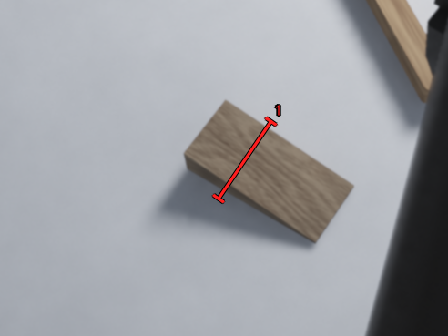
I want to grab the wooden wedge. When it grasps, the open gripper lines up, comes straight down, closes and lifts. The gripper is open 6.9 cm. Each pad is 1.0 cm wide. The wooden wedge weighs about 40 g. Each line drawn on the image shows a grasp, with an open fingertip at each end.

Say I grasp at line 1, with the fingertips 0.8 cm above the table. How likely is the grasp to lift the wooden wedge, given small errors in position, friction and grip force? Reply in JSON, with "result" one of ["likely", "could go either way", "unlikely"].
{"result": "likely"}
